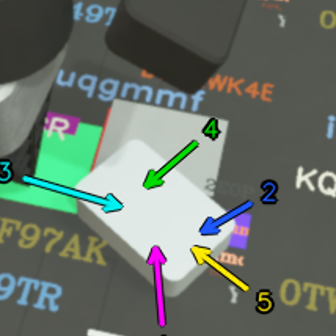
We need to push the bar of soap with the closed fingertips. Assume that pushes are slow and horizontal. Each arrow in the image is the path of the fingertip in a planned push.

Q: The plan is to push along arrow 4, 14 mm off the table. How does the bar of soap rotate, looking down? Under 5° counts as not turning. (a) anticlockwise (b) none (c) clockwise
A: a
